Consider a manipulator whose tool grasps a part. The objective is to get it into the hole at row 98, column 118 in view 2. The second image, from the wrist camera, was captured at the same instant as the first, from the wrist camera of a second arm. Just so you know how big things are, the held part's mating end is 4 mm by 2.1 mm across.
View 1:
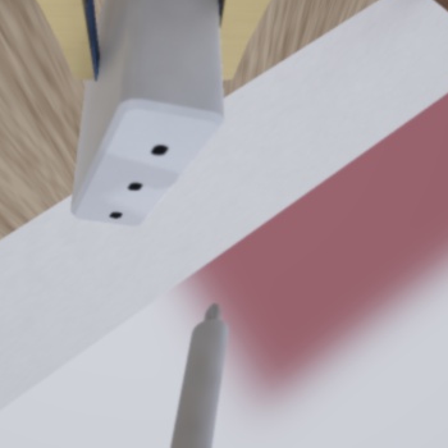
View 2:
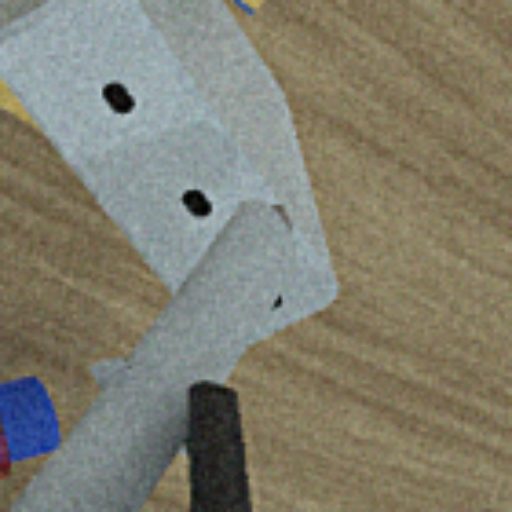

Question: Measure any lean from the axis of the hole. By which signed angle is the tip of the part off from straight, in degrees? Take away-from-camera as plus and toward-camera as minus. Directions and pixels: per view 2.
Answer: +9°
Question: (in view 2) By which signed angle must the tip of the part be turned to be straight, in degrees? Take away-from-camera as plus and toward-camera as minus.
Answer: -9°
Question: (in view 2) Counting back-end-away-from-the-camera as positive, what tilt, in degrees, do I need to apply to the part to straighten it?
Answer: 9 degrees
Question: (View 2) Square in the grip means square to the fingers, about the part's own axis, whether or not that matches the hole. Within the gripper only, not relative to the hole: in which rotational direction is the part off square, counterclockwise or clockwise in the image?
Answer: Counterclockwise
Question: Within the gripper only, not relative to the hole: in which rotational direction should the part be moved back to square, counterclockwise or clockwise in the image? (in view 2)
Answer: Clockwise
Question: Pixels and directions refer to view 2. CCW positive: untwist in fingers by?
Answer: -27°
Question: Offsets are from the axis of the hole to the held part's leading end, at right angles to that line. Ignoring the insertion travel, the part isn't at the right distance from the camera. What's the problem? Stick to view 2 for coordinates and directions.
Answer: It's too far from the camera.
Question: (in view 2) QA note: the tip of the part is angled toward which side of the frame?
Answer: Right
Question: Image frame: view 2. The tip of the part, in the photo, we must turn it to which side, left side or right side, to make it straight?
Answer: left
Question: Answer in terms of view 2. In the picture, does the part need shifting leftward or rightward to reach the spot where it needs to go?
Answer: It needs shifting leftward.
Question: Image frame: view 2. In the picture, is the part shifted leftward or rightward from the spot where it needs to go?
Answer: It's shifted rightward.
